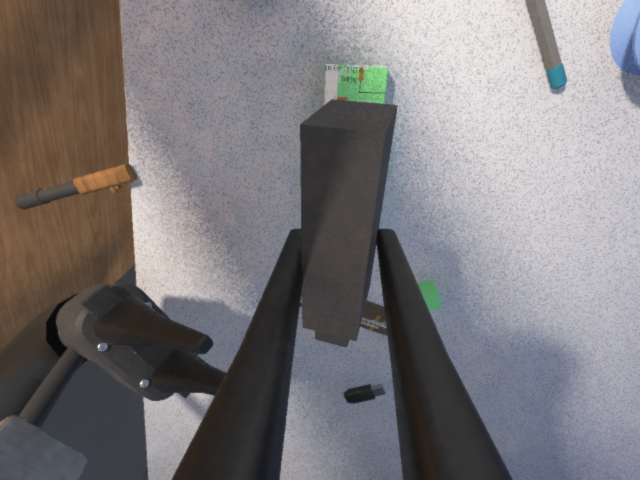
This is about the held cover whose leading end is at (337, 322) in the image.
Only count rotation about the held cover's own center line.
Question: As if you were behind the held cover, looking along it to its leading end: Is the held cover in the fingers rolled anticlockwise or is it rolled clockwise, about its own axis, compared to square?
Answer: clockwise

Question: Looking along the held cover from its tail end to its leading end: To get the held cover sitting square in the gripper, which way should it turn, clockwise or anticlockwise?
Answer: anticlockwise

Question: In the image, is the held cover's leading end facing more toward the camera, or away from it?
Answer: away
